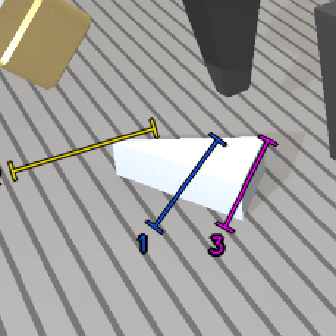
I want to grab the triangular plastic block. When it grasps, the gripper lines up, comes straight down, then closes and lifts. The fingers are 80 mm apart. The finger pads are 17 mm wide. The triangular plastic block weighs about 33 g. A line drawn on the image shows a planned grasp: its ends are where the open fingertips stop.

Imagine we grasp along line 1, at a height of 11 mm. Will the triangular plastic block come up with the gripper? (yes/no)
yes
